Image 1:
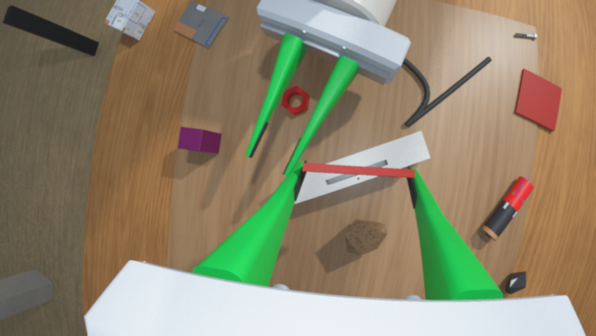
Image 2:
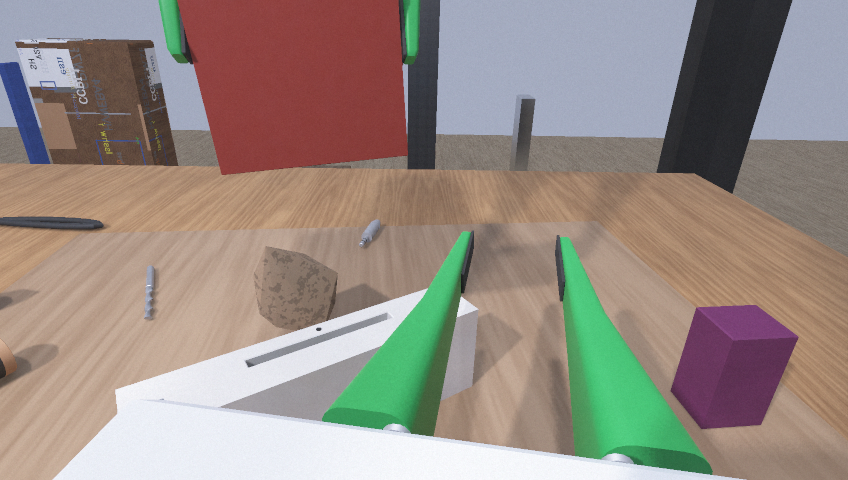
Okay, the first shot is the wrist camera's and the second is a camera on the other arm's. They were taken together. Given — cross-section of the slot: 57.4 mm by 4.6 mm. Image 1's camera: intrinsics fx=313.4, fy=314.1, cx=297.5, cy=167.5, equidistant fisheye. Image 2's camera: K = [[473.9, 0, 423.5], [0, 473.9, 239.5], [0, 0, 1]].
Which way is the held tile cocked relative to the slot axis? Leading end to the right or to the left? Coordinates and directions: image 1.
Left

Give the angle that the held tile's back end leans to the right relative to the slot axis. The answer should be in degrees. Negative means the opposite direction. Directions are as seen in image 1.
4

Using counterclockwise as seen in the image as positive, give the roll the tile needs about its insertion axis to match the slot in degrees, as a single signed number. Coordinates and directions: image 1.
22

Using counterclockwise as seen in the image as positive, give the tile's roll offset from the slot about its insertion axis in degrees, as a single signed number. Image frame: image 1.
-22

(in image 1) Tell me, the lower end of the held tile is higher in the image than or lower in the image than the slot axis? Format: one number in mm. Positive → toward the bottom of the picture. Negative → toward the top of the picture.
-2.3

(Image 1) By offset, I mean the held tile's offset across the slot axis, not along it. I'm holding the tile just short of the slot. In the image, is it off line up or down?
up
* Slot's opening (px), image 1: (356, 172)
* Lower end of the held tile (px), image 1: (352, 171)
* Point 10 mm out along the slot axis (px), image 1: (356, 172)
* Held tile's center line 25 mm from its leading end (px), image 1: (355, 171)
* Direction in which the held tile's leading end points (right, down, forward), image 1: [0.11, 0.02, 0.99]
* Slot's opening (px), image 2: (324, 336)
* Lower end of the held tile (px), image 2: (317, 163)
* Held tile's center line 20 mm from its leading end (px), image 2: (307, 98)
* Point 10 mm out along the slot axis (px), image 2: (322, 314)
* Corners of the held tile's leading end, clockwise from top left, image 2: (224, 171), (405, 152), (408, 155), (221, 175)
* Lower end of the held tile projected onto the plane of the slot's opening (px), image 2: (330, 339)
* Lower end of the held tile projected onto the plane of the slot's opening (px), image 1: (353, 170)

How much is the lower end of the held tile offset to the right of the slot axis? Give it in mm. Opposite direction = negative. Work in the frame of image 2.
2.3

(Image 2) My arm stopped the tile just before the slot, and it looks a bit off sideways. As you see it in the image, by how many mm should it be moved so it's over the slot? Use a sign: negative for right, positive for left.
+2.3 mm
